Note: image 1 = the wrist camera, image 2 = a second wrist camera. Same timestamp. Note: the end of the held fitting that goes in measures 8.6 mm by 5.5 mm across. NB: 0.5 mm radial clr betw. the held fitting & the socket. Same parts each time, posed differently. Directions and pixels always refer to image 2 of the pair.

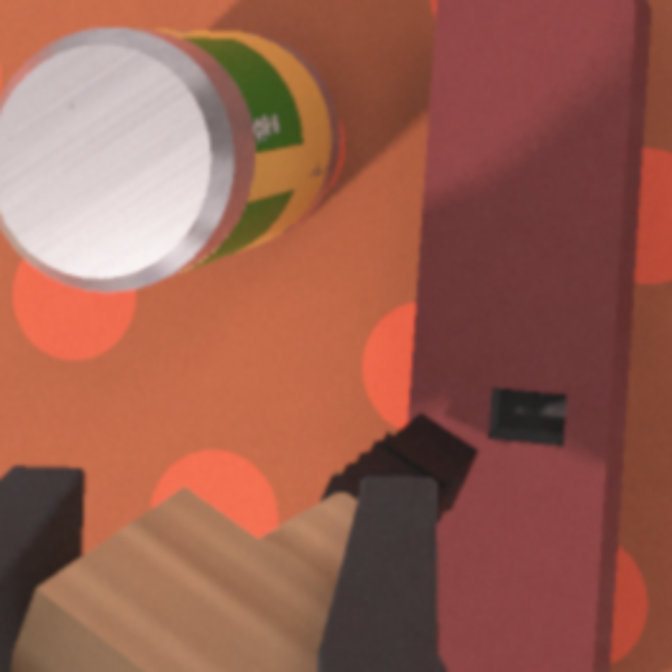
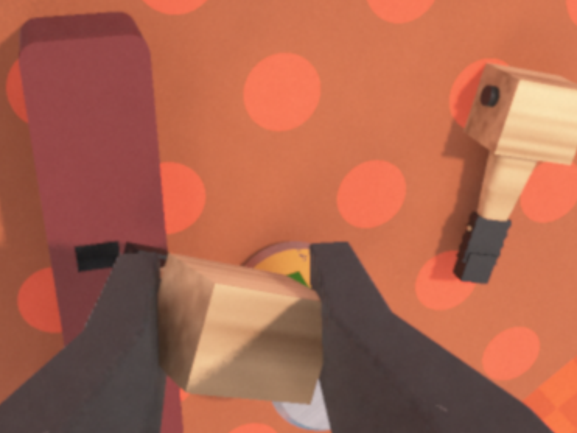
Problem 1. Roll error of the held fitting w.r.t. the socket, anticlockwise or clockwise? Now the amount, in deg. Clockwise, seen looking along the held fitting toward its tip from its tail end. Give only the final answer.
clockwise, 23°
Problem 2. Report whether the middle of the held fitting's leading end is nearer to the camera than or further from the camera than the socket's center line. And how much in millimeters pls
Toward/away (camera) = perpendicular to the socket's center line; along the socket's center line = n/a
nearer, 1.8 mm
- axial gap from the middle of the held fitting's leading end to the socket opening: 7.9 mm

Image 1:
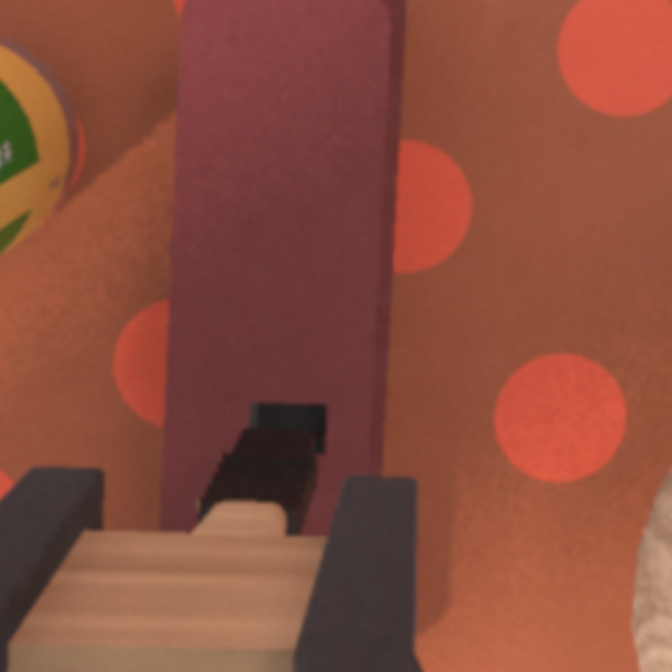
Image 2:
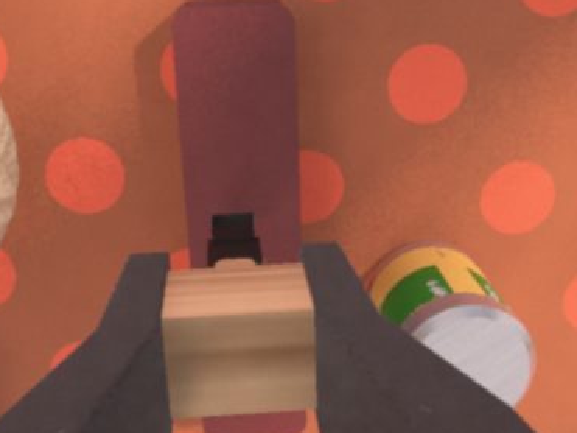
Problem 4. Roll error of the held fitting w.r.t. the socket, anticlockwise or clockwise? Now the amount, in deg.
0°
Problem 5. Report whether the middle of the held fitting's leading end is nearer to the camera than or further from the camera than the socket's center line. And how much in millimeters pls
0.0 mm
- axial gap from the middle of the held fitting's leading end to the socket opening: 6.7 mm

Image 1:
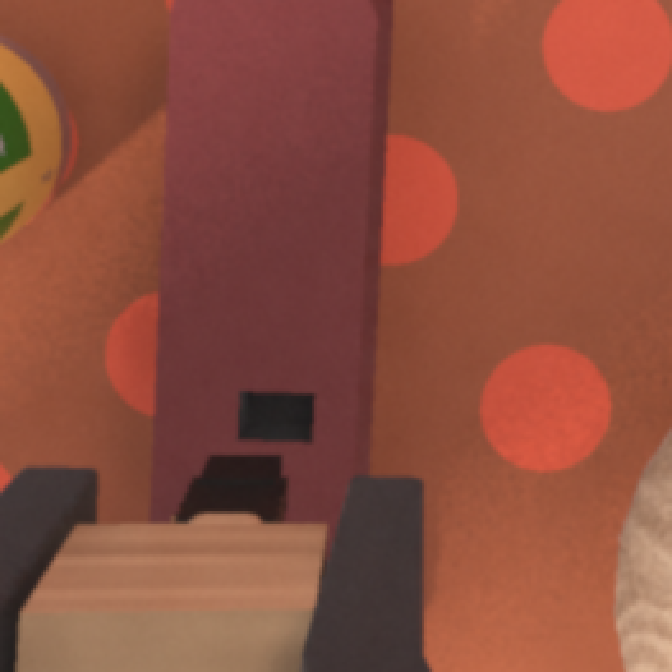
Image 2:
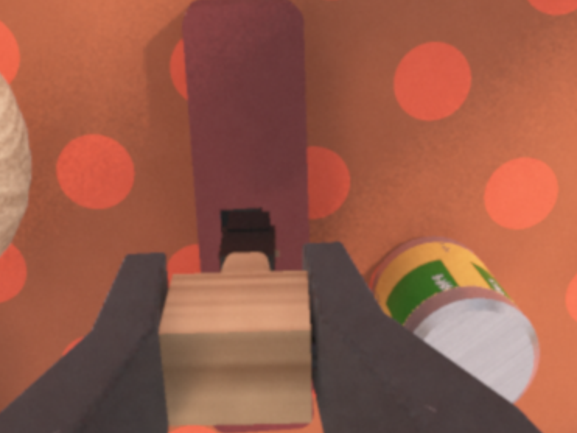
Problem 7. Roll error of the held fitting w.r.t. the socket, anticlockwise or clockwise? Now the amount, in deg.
0°
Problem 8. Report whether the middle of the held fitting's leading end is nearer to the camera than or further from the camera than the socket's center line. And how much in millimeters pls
nearer, 3.2 mm
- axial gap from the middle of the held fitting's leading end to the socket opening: 10.4 mm
